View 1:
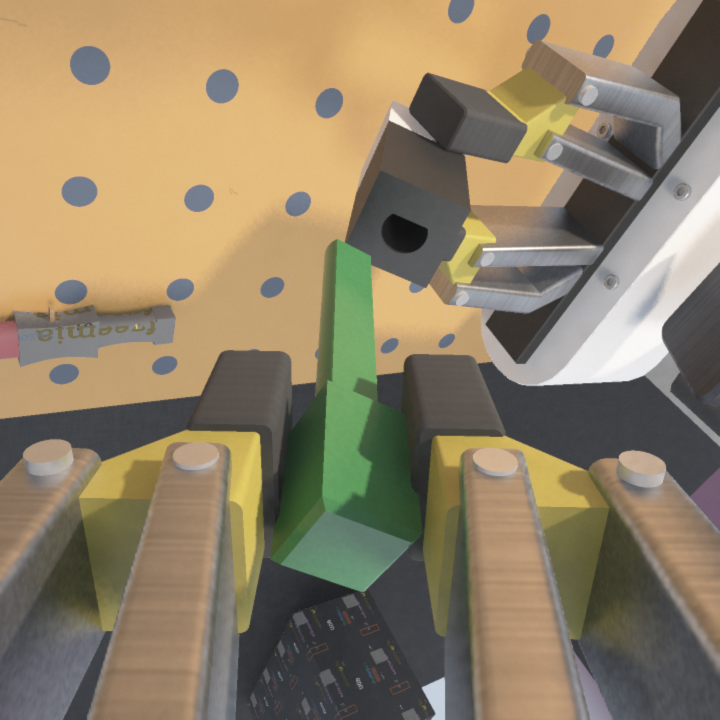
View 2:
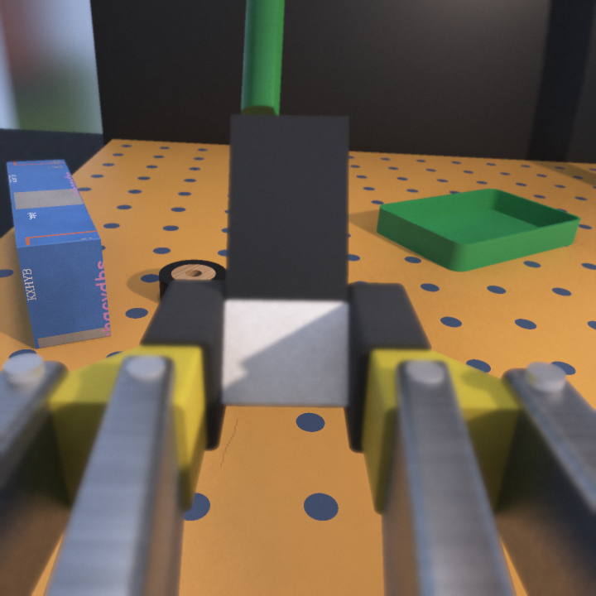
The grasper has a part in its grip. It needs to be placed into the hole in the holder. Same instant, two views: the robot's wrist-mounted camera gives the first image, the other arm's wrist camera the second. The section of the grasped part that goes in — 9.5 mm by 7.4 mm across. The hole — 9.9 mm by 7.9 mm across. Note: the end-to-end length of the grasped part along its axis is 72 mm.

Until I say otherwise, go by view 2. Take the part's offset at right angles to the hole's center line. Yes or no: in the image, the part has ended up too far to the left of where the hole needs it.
Yes

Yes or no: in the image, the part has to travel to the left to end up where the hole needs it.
No

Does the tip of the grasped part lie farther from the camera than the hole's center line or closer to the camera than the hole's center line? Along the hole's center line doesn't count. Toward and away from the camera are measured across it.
farther

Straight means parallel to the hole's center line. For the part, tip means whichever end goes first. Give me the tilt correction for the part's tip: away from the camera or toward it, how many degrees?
Toward the camera, 5°

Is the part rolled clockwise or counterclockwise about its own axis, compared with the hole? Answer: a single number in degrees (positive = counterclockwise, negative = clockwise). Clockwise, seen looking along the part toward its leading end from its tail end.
-7
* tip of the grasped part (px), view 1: [347, 257]
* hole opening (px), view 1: [404, 232]
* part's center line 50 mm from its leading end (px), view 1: [346, 426]
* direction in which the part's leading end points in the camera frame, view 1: [0.00, -0.61, 0.79]
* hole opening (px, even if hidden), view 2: [289, 139]
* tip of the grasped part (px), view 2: [263, 114]
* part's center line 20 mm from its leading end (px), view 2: [268, 20]
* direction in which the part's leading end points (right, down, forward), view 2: [-0.05, 1.00, -0.02]
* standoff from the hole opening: 10 mm
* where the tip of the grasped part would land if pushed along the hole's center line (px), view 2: [262, 158]
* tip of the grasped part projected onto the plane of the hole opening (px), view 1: [352, 236]
